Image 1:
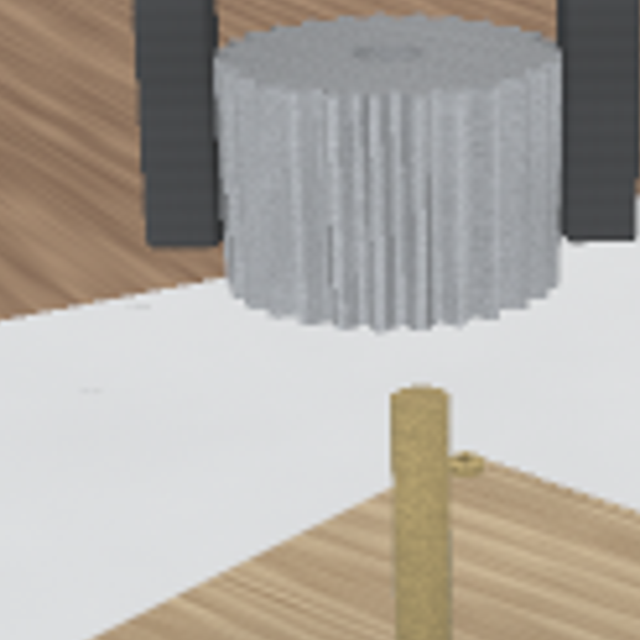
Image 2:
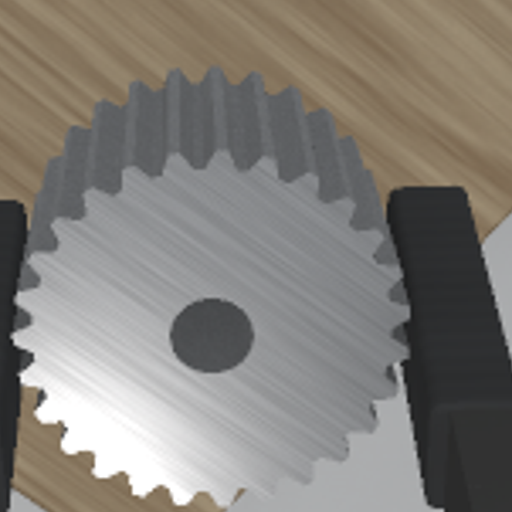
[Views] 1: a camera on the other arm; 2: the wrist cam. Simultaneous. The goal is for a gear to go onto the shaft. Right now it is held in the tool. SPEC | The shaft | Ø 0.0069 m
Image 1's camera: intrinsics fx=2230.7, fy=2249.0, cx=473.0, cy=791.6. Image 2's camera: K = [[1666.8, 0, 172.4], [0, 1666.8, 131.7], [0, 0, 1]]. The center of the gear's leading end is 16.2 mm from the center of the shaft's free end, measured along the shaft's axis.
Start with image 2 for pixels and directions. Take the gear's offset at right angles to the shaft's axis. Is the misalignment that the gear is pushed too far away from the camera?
No
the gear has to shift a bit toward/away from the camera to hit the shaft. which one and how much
away, 5.5 mm
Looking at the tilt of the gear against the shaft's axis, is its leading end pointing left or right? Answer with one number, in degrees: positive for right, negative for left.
0
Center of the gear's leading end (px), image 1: (393, 275)
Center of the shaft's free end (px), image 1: (420, 397)
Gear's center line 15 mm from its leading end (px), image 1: (389, 132)
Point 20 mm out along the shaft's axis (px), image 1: (418, 223)
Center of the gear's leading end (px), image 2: (206, 231)
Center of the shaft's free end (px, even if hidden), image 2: (182, 221)
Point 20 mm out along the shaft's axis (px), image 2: (181, 296)
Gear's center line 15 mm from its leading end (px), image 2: (209, 296)
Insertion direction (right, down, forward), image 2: [0.01, -0.33, 0.94]
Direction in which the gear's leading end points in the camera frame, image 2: [0.00, -0.35, 0.94]
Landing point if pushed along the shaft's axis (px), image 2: (205, 175)
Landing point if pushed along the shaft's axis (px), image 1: (396, 417)
